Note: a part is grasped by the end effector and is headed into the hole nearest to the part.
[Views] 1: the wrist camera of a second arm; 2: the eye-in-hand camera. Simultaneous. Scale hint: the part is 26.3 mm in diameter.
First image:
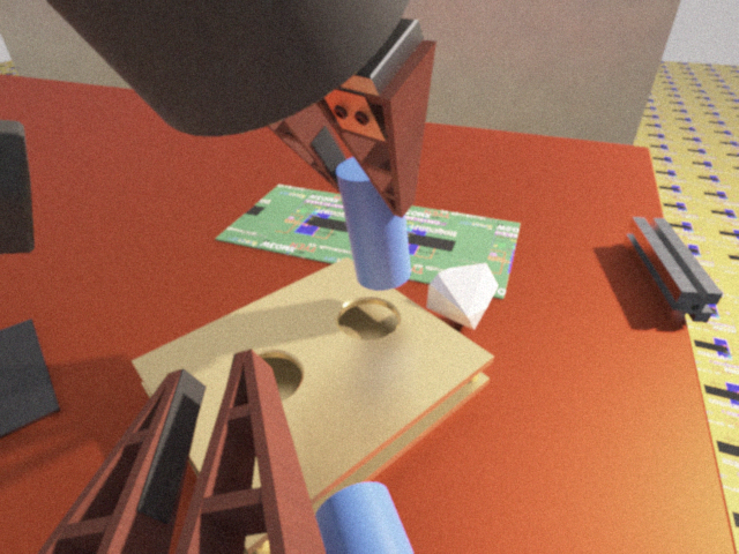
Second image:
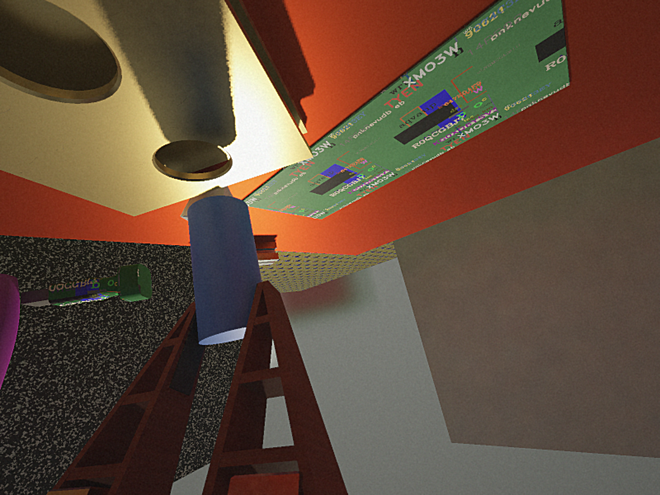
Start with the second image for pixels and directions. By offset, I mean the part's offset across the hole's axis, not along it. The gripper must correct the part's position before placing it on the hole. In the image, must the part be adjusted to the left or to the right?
To the left

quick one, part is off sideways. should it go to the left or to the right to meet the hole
to the left

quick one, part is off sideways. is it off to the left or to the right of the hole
to the right

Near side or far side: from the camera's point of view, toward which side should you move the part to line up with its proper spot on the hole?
Near side

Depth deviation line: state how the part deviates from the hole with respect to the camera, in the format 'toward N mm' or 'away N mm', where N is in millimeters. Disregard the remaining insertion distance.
away 8.7 mm

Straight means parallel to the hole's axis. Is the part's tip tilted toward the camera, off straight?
No.
